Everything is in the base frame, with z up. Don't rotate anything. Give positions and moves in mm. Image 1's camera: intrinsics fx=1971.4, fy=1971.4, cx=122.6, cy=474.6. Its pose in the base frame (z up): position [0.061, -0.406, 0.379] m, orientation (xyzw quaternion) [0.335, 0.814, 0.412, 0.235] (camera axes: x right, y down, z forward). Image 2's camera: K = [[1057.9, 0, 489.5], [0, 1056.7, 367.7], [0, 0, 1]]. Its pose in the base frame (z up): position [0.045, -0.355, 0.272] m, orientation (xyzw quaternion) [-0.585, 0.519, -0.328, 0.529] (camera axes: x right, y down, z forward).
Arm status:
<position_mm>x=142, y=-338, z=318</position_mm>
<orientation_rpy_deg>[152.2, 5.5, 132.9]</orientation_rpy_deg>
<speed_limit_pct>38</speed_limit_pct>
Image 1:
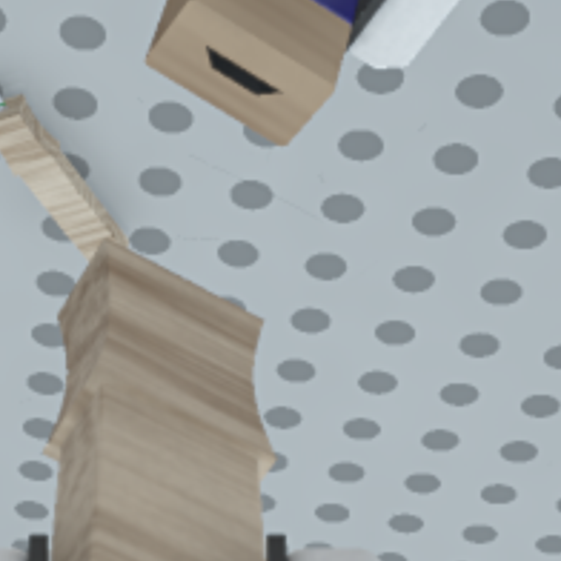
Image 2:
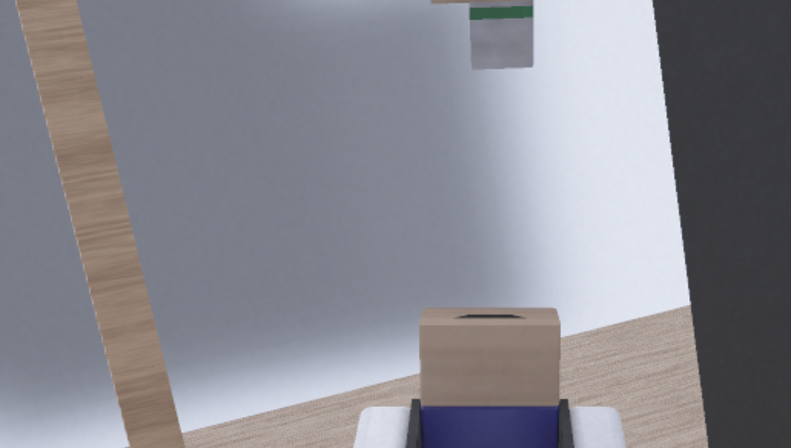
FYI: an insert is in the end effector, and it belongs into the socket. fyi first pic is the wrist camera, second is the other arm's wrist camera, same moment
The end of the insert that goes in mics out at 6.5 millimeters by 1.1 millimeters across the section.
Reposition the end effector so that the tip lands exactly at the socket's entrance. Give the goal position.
x=142, y=-332, z=292
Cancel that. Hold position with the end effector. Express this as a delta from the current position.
x=0, y=0, z=0
